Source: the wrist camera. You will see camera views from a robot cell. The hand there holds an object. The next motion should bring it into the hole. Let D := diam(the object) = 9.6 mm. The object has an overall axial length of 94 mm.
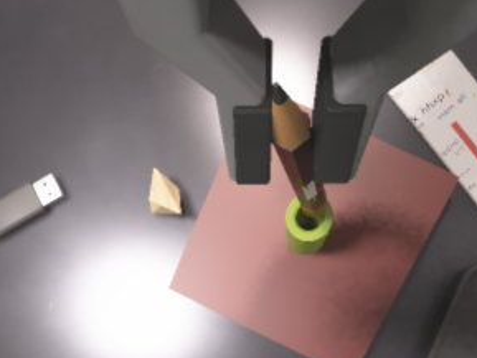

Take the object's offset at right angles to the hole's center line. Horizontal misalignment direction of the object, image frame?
right
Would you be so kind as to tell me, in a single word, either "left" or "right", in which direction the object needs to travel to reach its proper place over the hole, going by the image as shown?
left
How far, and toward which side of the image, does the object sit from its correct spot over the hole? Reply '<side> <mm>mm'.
right 1.6mm
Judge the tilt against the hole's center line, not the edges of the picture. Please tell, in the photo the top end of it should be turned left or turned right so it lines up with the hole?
right
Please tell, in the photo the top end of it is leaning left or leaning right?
left
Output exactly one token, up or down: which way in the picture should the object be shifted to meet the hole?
down
